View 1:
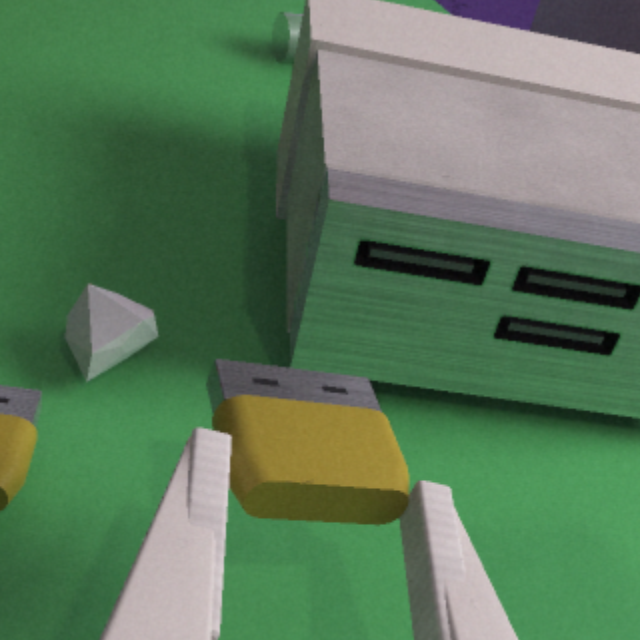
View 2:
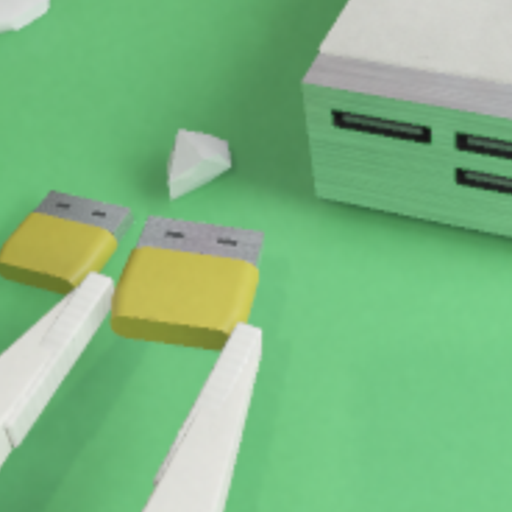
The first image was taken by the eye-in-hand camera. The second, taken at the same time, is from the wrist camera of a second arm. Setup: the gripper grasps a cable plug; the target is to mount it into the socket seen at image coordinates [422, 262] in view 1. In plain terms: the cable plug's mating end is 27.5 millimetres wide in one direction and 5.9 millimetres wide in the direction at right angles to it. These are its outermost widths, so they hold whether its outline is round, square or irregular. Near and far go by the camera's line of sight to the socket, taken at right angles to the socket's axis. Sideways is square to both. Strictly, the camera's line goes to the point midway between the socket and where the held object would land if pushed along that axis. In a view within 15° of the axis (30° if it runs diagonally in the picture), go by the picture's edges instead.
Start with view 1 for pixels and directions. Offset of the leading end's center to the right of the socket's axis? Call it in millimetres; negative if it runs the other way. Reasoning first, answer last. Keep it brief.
Leading end at (288, 381), socket at (422, 262)
Gap along the axis ≈ 45.3 mm
Pushed straight in, it lands at (288, 239)
Its miss has a component of 131.1 px to the left
Scale that way ≈ 4.91 px/mm
Offset = 131.1 / 4.91 = 26.7 mm
Final answer: -26.7
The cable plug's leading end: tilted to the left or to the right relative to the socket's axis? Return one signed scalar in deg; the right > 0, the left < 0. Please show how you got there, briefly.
Leading end at (288, 381)
20 mm back along its center line: (316, 465)
If it were straight, that would be at (289, 464)
The difference has a component of 25.7 px to the right
At about 6.57 px/mm, that's 25.7 / 6.57 = 3.9 mm
Its back end leans asin(3.9 / 20) = 11° that way, so its leading end points to the left
Final answer: -11
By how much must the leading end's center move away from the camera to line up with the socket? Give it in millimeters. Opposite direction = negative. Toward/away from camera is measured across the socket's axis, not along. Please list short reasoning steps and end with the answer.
View 1: leading end at (288, 381), socket at (422, 262)
View 2: leading end at (206, 231), socket at (381, 126)
Let g be the gap along the axis, d the offset away from view 1's camera, and s the offset to the right in view 1
s ≈ -26.7 mm
In view 1 it looks 14.6 mm out along the axis: 0.55 g + 0.83 d + 0.1 s = 14.6
In view 2 it looks -26.3 mm across the axis (right is positive): 0.64 d + 0.77 s = -26.3
Solving: g = 44.9 mm, d = -9.0 mm
Final answer: +9.0
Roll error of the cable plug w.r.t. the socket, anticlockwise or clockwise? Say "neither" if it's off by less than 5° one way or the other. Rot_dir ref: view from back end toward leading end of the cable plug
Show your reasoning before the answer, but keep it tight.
Across its leading end, its midline runs from (209, 371) to (363, 389)
Matched to the socket, that would run from (207, 380) to (366, 381)
So it's rolled about 8° clockwise
Final answer: clockwise
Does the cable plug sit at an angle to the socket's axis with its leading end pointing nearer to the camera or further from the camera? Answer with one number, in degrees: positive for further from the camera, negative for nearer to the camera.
-4
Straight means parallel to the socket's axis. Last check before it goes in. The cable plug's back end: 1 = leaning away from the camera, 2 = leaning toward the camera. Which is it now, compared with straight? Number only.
1
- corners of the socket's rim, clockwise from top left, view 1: (359, 239), (491, 260), (482, 285), (353, 265)
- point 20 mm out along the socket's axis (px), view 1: (433, 319)
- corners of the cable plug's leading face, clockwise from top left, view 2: (148, 214), (264, 230), (264, 247), (149, 231)
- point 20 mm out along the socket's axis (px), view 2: (355, 179)
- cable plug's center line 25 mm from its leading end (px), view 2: (175, 321)
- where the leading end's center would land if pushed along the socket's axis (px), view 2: (283, 108)
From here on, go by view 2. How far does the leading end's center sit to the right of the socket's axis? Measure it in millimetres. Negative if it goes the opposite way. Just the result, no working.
-25.5
